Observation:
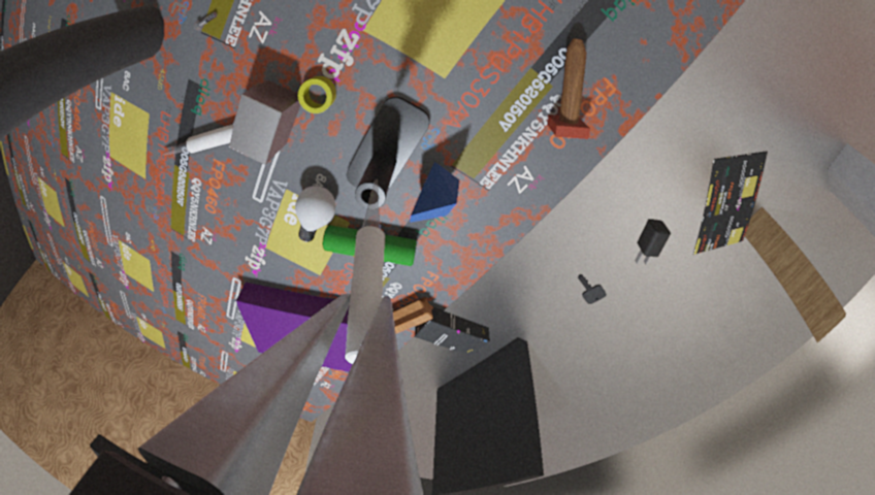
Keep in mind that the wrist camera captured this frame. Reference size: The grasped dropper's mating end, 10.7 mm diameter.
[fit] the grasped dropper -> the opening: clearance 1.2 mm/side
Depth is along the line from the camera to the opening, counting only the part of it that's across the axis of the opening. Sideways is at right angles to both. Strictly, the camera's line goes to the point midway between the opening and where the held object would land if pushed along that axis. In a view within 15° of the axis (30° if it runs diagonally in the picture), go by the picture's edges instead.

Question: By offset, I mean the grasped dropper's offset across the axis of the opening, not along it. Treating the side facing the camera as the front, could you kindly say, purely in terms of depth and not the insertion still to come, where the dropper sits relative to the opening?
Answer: In front of it
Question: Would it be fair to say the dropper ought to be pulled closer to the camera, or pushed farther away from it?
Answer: pushed
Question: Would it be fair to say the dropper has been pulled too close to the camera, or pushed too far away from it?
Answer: pulled
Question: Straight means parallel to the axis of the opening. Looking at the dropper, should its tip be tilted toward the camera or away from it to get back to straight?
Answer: away
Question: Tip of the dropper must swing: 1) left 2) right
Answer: 2
